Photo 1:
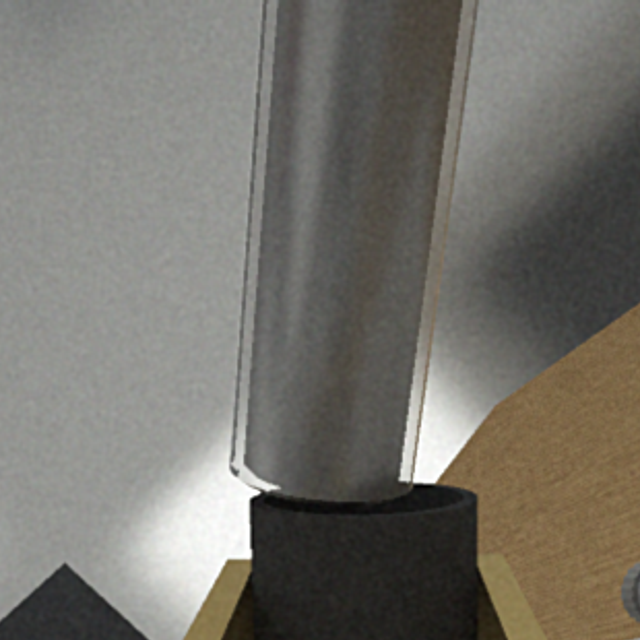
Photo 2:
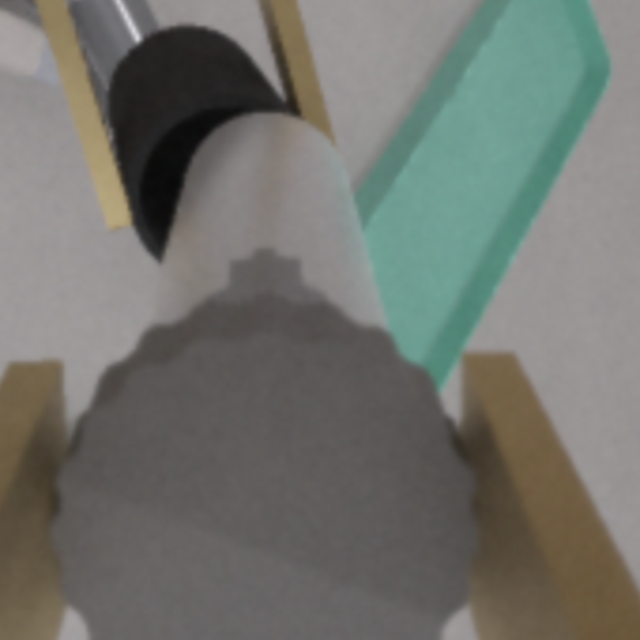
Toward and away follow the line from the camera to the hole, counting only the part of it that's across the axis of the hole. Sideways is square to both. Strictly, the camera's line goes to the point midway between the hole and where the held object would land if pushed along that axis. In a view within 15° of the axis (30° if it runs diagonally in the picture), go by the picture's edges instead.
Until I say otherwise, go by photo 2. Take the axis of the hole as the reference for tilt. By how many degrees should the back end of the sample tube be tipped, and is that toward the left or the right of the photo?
6°, toward the right.
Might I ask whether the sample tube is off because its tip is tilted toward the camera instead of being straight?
No
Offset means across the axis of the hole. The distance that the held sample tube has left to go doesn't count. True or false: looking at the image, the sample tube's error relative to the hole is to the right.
True
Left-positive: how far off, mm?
-6 mm
